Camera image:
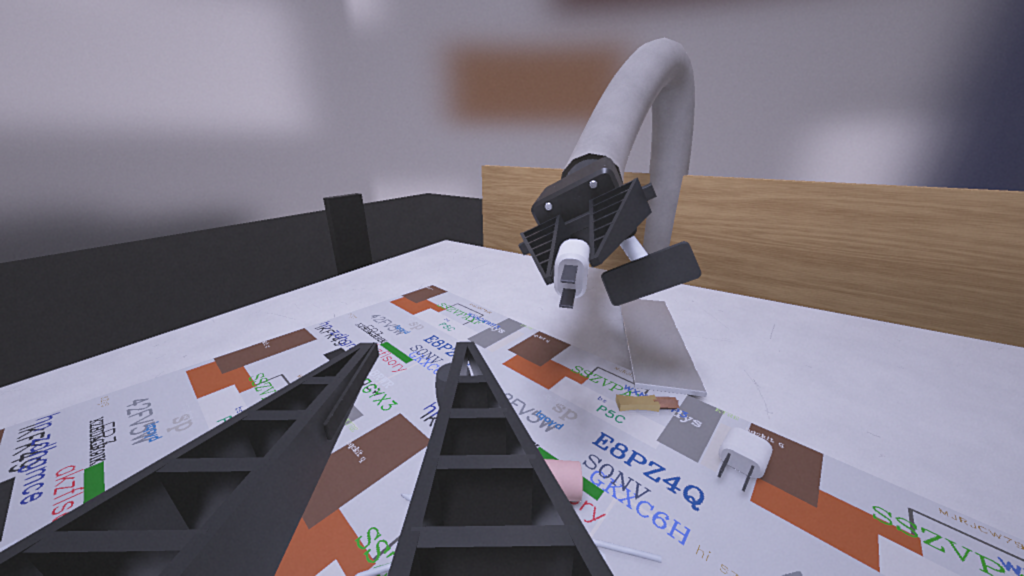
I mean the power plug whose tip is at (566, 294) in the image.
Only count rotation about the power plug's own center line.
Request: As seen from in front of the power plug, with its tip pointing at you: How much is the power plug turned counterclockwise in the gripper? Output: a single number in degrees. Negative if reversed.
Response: -29
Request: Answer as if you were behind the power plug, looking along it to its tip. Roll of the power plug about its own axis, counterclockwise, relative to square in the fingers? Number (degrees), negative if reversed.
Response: 29
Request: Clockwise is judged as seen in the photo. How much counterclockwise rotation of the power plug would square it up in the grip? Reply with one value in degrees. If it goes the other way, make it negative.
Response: 29
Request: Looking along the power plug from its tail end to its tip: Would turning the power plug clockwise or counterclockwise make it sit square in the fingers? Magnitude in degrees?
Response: Clockwise, 29 degrees
